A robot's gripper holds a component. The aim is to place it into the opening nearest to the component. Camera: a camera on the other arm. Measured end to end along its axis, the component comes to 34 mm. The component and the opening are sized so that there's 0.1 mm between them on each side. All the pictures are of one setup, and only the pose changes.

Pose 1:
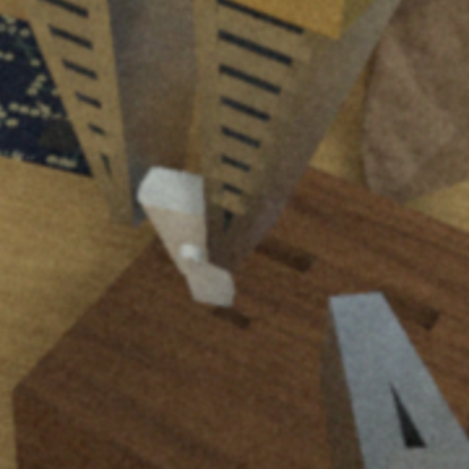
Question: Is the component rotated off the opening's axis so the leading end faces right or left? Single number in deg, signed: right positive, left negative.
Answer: 9
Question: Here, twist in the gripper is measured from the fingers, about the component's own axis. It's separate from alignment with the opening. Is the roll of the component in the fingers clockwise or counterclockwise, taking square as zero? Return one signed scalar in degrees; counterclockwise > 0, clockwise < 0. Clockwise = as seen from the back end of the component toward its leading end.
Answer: 14
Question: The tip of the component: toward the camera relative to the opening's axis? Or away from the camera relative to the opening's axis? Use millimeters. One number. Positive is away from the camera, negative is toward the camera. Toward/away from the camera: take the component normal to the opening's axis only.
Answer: 3
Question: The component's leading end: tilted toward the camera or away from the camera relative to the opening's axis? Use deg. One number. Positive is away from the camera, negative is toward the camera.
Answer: 19
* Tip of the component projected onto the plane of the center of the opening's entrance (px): [214, 299]
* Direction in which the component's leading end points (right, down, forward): [0.16, 0.46, 0.87]

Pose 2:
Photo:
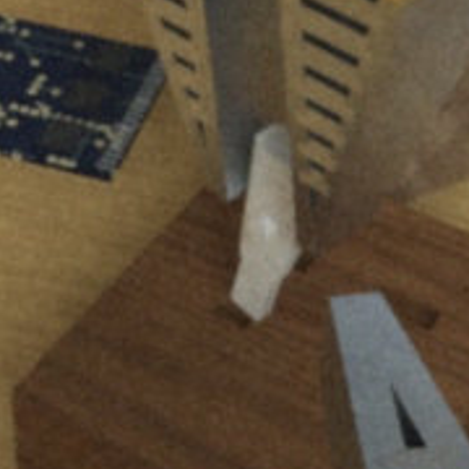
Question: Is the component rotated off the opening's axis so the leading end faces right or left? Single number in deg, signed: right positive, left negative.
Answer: -7
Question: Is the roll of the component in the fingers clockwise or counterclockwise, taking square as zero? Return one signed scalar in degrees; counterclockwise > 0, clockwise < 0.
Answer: 0
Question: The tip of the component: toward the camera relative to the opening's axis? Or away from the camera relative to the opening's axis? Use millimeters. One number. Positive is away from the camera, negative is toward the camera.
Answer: -2
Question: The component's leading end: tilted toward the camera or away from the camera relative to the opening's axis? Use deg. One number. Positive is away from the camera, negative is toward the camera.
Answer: 3
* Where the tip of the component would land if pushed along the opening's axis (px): [248, 323]
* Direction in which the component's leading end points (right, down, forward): [-0.15, 0.65, 0.74]
